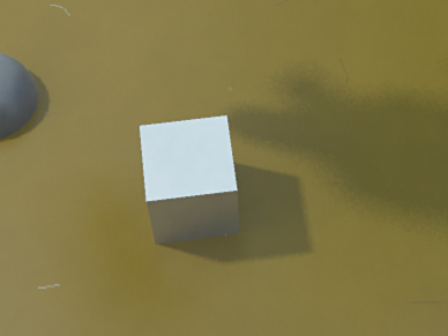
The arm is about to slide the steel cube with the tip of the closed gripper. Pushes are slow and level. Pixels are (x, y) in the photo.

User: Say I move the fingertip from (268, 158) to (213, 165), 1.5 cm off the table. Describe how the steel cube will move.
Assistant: It slides, and turns counterclockwise by about 25° (seen from above).
